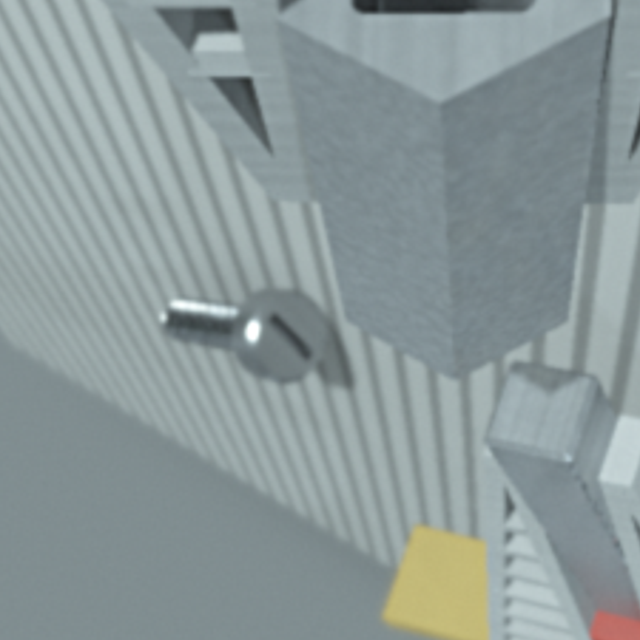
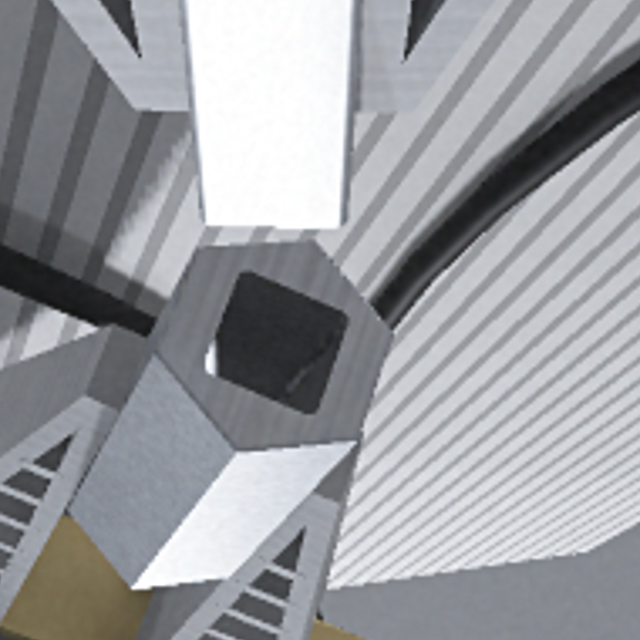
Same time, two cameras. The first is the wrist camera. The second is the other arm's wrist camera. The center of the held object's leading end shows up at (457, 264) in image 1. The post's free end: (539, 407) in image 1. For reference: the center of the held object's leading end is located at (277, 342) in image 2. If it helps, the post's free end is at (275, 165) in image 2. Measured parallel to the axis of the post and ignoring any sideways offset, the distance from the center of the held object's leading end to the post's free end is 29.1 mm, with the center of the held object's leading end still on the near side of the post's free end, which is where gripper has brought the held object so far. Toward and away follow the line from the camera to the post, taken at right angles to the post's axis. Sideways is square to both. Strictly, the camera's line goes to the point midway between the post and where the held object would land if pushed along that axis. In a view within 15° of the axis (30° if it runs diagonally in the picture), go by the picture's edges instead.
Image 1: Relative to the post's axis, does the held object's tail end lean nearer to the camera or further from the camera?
nearer

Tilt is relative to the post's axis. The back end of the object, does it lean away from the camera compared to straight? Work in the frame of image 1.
No

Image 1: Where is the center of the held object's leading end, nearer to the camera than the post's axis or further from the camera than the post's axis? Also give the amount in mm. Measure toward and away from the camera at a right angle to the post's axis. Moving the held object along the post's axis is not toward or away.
0.0 mm

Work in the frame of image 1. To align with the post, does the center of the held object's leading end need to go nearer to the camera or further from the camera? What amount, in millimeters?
0.0 mm

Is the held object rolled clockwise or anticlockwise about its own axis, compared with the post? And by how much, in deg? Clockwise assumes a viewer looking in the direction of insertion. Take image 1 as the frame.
17° anticlockwise

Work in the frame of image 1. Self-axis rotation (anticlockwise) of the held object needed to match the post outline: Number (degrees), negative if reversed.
-17

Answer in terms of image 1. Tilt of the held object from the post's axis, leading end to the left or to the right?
left

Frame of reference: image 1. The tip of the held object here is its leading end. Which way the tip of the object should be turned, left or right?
It should be turned to the right.
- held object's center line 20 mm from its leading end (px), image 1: (452, 141)
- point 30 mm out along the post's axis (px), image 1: (454, 258)
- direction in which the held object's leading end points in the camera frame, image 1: [0.08, 0.25, 0.96]
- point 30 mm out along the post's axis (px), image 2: (278, 345)
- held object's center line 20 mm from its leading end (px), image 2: (218, 425)
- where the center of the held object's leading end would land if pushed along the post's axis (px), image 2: (275, 166)
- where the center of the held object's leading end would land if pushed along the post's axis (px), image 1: (539, 407)

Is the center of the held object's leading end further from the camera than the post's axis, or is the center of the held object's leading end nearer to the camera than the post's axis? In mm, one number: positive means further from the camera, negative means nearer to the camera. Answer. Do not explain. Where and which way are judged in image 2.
0.0
